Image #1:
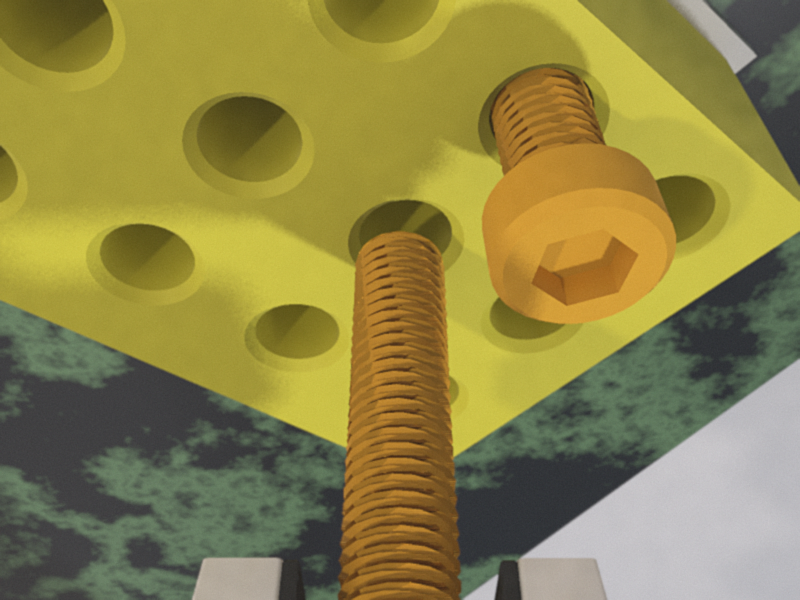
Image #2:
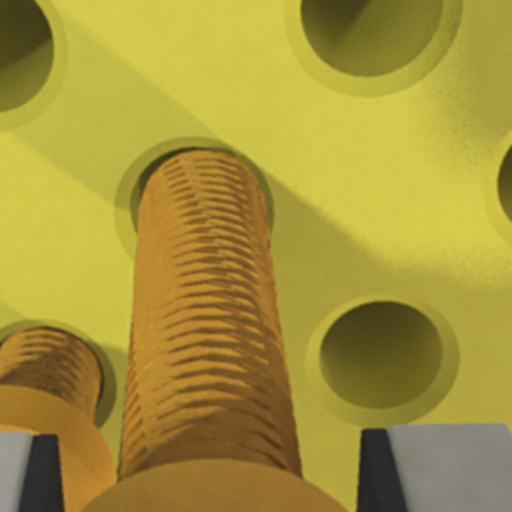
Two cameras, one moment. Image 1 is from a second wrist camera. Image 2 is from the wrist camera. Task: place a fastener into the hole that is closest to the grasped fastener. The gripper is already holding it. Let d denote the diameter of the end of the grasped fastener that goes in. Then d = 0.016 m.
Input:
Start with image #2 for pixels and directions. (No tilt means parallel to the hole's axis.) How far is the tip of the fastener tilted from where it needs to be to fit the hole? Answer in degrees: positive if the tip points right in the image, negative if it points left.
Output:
-2.8°
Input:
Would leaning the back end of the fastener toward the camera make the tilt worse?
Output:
No
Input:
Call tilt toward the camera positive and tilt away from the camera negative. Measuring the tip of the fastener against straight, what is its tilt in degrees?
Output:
+1.5°
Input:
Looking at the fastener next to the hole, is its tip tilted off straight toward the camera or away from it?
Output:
Its tip is tilted off toward the camera.
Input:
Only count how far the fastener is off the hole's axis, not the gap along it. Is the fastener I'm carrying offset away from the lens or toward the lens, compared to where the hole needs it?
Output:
It's offset toward the lens.
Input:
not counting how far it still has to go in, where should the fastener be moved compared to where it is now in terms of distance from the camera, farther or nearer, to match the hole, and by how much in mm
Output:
farther, 2 mm
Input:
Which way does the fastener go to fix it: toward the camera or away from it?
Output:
Away from the camera, 2 mm.
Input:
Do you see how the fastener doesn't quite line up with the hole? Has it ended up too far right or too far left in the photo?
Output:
It's ended up too far right.
